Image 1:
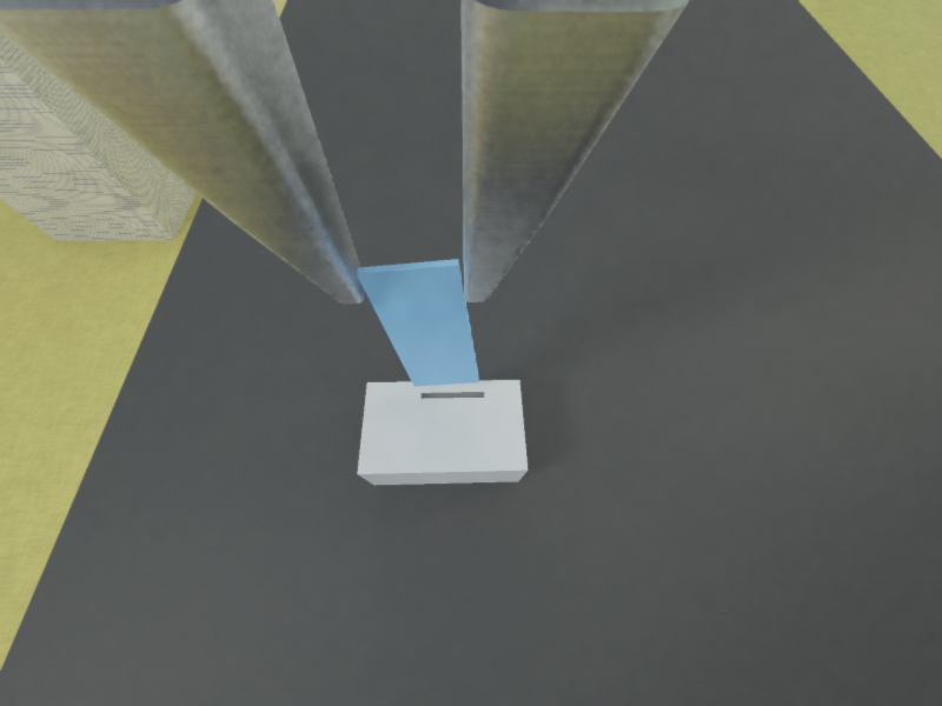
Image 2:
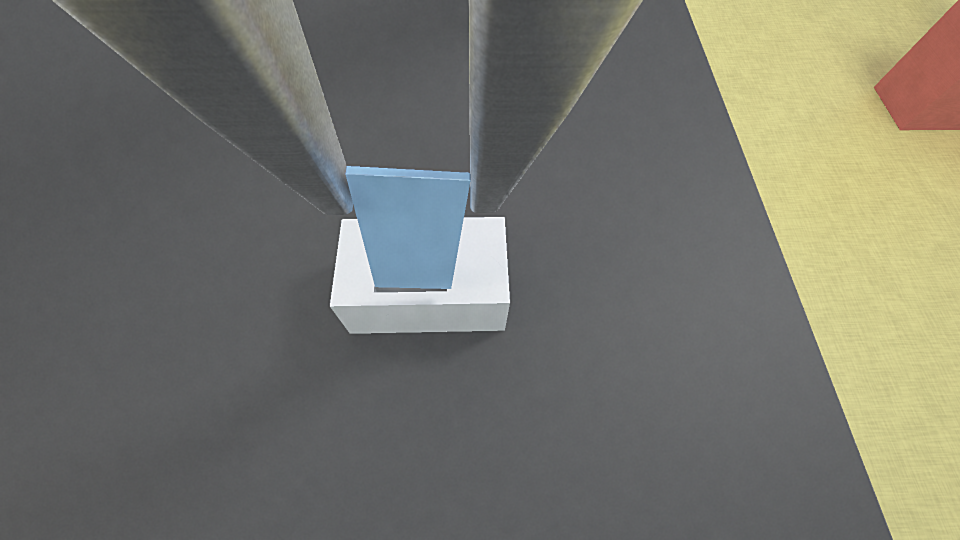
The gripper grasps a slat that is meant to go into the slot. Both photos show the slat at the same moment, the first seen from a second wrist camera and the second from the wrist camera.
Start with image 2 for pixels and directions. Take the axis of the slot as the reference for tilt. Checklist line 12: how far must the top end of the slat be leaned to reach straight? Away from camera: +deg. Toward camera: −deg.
6°
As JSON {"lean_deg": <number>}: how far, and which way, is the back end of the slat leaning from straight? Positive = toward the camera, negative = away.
{"lean_deg": 6}
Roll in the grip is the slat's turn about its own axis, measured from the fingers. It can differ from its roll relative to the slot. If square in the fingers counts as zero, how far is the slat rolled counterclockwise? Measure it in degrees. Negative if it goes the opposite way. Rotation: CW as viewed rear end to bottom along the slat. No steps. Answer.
0
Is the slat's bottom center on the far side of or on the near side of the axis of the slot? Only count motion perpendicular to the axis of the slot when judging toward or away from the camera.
Near side
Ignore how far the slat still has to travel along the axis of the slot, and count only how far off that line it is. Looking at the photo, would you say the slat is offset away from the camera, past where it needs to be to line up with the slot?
No
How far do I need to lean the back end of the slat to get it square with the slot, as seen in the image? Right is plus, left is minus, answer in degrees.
-5°
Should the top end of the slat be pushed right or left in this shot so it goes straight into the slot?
Left.
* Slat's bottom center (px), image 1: (446, 382)
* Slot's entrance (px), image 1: (452, 395)
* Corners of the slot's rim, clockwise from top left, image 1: (420, 392), (484, 391), (484, 397), (420, 398)
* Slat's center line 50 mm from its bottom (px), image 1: (425, 319)
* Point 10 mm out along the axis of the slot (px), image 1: (452, 387)
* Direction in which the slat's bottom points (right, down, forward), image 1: [0.10, 0.51, 0.85]
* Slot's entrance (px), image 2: (410, 288)
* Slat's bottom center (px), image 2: (413, 285)
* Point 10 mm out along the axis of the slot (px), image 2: (407, 278)
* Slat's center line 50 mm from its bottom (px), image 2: (411, 225)
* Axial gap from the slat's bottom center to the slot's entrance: 9.3 mm
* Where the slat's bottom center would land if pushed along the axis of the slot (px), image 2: (416, 294)
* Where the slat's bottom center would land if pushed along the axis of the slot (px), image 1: (447, 389)
